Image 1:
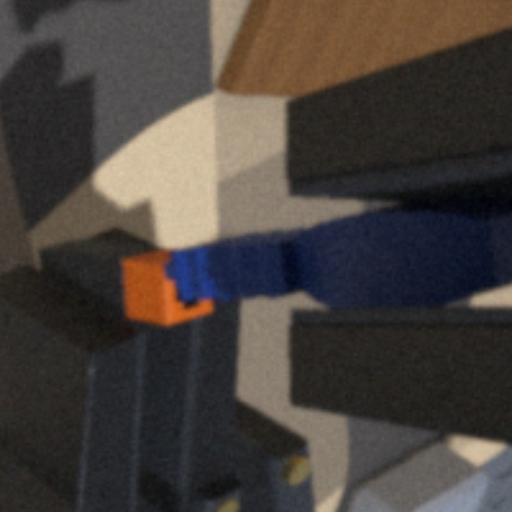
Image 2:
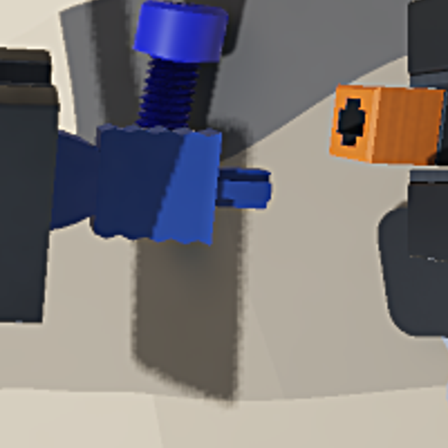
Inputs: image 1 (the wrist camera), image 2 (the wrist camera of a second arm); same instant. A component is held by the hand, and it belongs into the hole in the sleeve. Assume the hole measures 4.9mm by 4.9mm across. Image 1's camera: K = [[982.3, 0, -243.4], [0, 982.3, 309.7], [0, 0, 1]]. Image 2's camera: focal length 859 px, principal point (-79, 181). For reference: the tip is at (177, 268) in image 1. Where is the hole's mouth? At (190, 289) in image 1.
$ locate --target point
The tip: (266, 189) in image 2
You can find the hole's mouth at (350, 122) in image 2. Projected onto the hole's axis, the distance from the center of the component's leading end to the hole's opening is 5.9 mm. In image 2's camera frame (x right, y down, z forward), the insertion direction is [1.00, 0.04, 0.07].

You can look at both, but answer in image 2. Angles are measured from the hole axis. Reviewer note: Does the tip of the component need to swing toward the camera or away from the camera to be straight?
The tip needs to swing 9° away from the camera.
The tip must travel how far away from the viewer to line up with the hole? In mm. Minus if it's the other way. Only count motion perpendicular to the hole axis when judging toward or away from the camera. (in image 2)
-5.6
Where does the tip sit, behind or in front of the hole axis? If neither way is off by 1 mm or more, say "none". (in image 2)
Behind
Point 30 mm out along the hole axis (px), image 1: (438, 327)
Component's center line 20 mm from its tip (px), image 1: (336, 258)
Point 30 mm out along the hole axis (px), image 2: (67, 108)
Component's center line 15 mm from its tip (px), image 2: (128, 181)
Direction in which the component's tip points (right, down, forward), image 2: [0.99, 0.06, -0.09]
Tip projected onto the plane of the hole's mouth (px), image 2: (317, 191)
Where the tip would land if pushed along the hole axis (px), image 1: (139, 263)
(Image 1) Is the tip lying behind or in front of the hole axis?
In front
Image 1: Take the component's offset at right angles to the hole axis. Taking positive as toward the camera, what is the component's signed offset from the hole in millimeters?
+9.2 mm
